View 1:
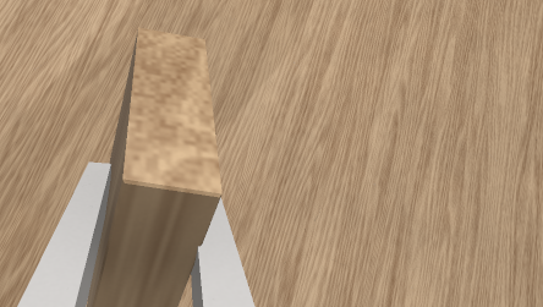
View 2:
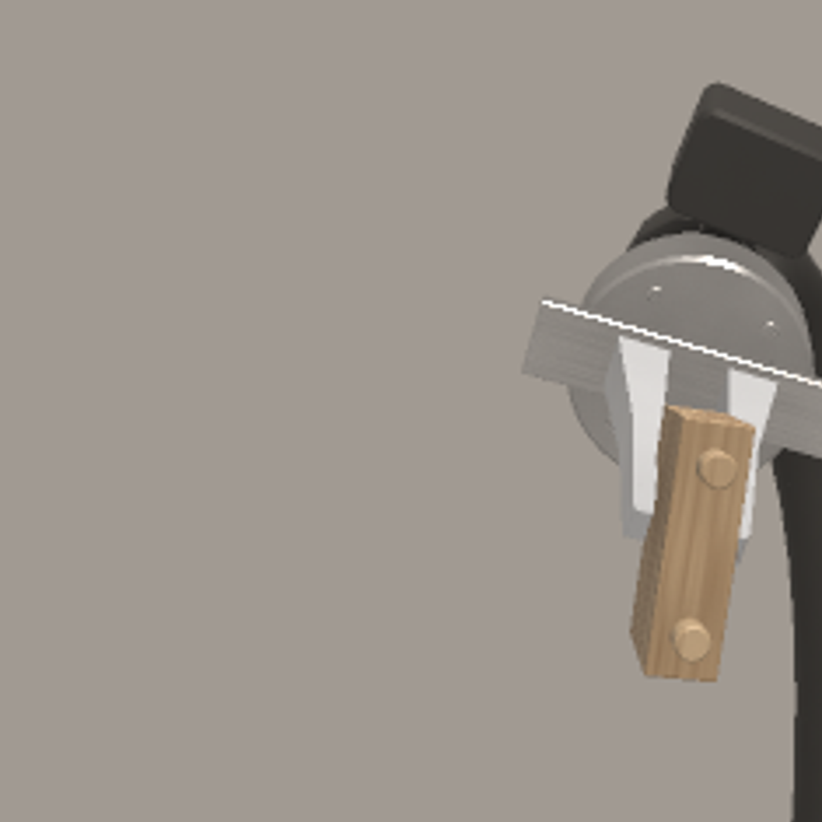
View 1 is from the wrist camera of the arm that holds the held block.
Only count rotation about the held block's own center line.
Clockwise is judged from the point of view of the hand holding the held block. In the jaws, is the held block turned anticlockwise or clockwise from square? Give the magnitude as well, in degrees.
clockwise, 8°
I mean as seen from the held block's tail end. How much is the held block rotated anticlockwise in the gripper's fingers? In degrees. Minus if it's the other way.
-8
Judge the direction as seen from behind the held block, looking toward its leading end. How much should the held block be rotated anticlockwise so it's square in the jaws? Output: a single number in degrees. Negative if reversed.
8
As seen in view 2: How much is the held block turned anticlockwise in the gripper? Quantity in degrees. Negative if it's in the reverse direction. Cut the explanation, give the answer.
8
